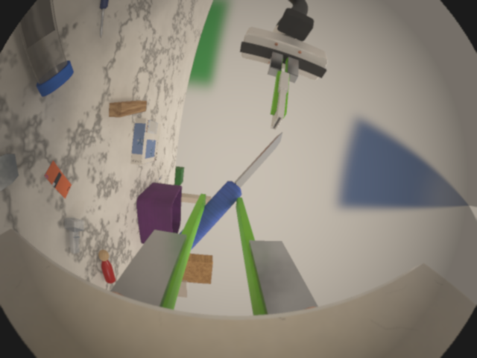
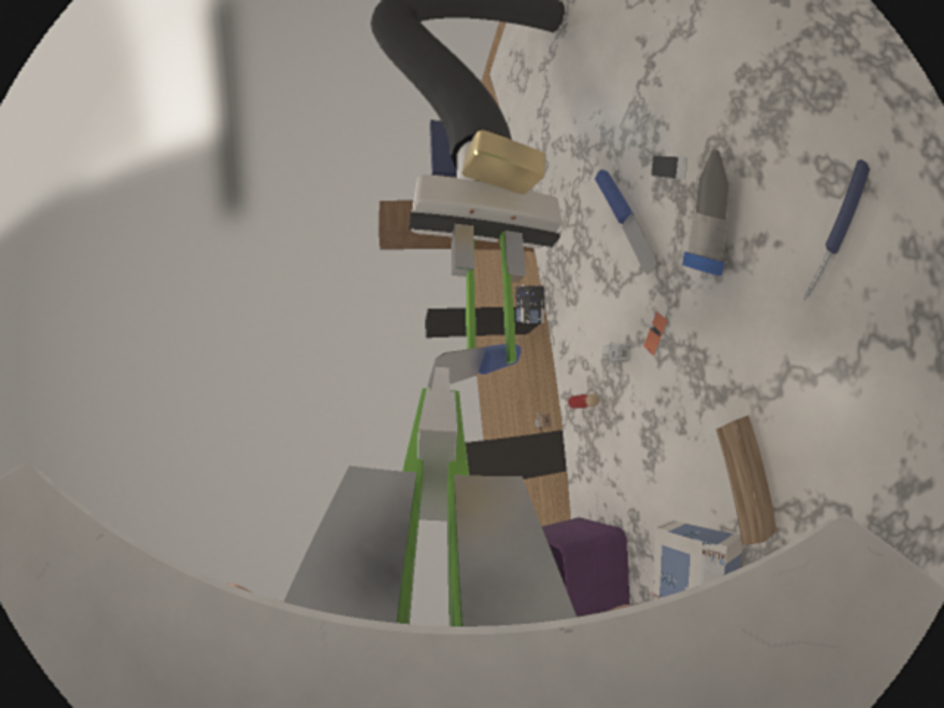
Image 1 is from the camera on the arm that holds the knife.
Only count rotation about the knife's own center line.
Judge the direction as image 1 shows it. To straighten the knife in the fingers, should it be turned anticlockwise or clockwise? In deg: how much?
Clockwise, 15°
